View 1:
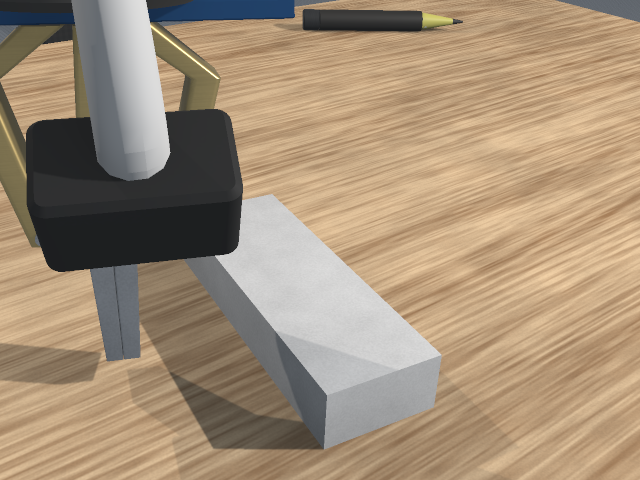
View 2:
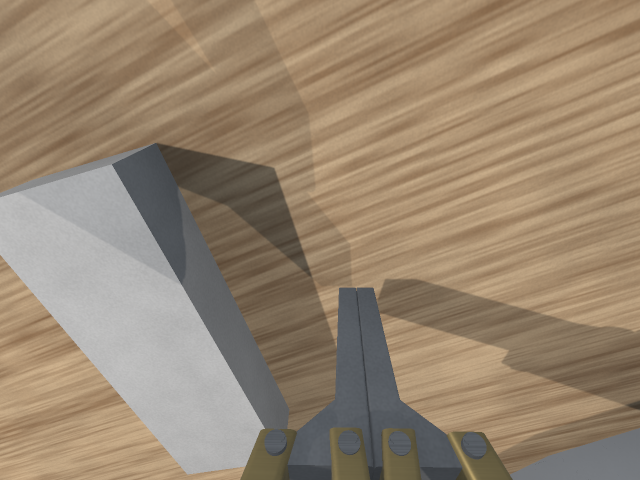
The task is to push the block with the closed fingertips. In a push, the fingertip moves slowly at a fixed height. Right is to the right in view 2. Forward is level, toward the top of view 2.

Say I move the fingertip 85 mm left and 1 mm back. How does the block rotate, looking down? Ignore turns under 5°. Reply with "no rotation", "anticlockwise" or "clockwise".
anticlockwise
